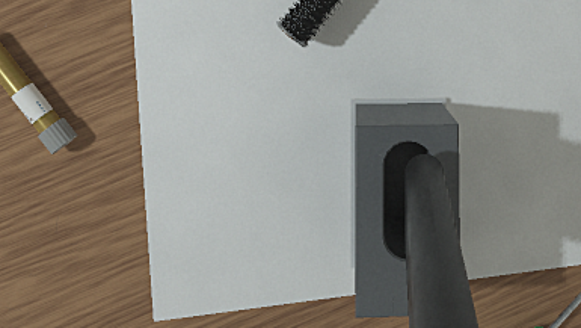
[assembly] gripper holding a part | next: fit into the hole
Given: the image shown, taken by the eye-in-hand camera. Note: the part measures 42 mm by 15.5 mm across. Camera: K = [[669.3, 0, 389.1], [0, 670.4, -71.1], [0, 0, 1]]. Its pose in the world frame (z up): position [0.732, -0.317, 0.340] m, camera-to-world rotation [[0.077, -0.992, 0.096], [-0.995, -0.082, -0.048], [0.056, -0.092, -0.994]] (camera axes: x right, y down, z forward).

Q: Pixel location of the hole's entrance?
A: x=409, y=200

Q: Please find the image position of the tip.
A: x=424, y=206

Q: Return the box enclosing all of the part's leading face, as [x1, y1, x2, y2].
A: [404, 154, 443, 258]

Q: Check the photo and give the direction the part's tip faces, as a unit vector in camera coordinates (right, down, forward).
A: [0.00, 0.00, 1.00]

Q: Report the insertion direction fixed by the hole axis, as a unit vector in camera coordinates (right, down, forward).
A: [-0.06, 0.09, 0.99]

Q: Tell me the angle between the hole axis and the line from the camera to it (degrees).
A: 17°

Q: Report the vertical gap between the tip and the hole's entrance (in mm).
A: 8.4 mm

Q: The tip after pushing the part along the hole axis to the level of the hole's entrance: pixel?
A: x=422, y=200

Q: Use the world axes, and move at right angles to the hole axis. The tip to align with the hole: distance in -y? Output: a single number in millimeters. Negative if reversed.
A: -5.3

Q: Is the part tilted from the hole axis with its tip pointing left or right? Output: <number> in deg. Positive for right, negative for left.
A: 5

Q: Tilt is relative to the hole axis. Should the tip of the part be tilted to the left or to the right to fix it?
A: The tip should be tilted to the left.

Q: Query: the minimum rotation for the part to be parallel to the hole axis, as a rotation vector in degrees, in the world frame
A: [3, 5, 0]

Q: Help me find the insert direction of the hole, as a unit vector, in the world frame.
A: [0.00, 0.00, -1.00]

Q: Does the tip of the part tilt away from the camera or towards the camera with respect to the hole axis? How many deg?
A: towards, 4°

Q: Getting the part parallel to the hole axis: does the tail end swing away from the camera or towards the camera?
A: towards

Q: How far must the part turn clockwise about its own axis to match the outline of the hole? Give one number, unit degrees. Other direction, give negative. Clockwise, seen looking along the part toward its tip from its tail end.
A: 0
